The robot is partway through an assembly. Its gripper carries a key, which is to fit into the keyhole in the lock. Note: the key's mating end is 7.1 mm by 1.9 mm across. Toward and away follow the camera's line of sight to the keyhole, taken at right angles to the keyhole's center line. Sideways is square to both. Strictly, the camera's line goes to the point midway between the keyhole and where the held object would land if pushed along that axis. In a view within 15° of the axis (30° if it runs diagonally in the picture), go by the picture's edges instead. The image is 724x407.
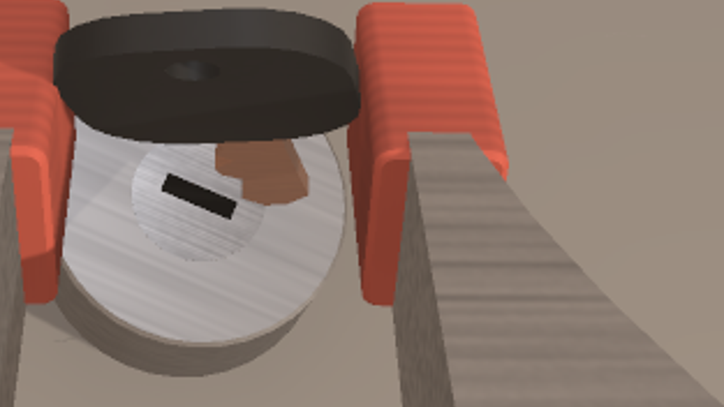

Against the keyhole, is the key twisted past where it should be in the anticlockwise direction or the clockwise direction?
anticlockwise
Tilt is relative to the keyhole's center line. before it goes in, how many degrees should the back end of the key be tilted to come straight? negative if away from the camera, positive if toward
-12°
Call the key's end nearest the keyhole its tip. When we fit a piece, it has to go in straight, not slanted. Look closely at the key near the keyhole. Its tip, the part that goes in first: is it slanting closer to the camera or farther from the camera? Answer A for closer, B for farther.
B
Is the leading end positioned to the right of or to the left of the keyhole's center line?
Right
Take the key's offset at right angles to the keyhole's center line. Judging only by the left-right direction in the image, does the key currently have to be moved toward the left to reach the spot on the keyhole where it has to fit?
Yes
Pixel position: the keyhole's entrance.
(199, 196)
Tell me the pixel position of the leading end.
(275, 195)
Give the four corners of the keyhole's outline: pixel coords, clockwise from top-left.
(168, 172), (237, 202), (230, 220), (160, 190)
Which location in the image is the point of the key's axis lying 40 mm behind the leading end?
(194, 53)
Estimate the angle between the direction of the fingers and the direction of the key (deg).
57°
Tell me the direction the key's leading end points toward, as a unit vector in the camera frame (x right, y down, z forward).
[0.13, 0.29, 0.95]
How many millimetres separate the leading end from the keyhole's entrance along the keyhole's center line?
2 mm
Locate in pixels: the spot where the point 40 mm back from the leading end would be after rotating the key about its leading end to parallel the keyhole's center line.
(377, 13)
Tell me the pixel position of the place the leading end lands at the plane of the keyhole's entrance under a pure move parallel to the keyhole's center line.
(271, 202)
